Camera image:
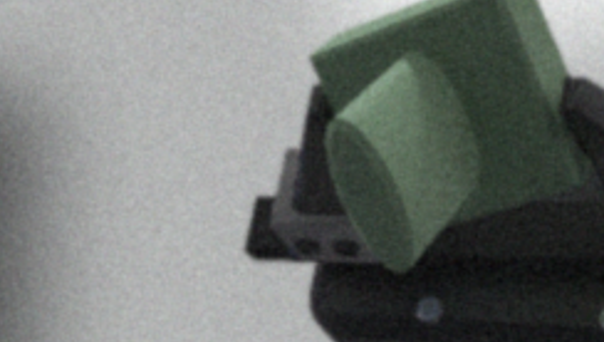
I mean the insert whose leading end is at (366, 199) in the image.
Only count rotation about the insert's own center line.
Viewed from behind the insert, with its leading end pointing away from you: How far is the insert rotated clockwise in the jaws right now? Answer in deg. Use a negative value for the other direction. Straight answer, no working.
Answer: 17

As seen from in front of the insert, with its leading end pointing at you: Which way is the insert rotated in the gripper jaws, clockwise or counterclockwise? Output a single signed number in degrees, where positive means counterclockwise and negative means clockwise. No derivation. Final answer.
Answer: 17

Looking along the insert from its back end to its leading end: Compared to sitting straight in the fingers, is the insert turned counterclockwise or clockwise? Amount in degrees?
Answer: 17° clockwise
